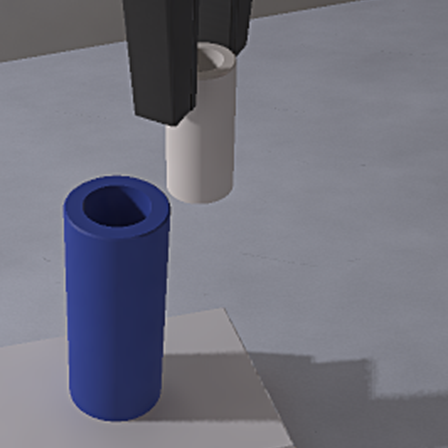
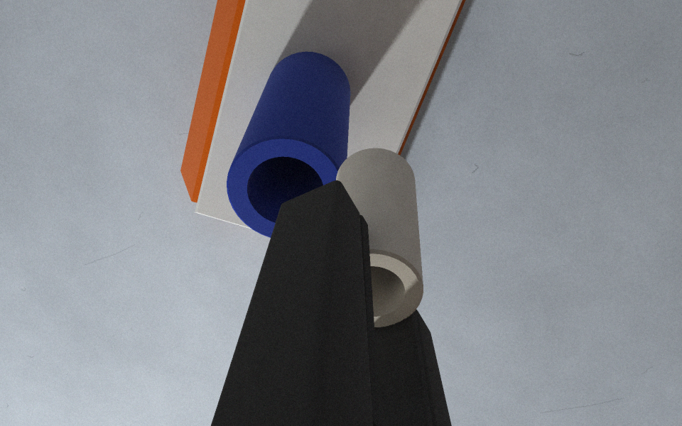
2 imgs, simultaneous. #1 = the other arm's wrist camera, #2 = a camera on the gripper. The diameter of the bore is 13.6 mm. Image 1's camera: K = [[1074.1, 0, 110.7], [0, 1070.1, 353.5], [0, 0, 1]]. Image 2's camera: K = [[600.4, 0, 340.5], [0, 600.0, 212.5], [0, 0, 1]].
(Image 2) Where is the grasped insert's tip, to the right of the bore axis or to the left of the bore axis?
right

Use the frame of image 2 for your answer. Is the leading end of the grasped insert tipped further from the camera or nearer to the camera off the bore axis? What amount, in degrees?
3° nearer

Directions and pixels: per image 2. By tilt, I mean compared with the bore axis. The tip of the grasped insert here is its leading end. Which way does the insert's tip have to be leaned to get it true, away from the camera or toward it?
Away

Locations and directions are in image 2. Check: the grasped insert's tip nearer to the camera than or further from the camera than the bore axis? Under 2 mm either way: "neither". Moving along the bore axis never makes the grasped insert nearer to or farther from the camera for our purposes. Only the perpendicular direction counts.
nearer

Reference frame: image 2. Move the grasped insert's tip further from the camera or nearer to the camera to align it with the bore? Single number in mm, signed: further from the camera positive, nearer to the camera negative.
9.5

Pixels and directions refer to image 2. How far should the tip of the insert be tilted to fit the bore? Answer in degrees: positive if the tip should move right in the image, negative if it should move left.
-2°

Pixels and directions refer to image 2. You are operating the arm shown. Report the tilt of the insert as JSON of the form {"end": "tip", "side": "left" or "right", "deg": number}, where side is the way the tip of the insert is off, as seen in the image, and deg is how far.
{"end": "tip", "side": "right", "deg": 2}
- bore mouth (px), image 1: (117, 205)
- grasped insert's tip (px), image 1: (199, 184)
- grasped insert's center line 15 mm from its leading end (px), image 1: (200, 113)
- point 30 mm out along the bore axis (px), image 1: (118, 68)
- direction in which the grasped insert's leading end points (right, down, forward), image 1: [0.06, 0.71, 0.70]
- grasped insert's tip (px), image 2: (375, 183)
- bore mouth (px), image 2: (285, 191)
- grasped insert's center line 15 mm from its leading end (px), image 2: (373, 241)
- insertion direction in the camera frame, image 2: [0.03, -0.51, 0.86]
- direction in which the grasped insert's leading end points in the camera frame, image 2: [0.06, -0.55, 0.83]
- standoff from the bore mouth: 11.3 mm
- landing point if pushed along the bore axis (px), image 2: (374, 152)
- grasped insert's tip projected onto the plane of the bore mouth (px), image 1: (196, 233)
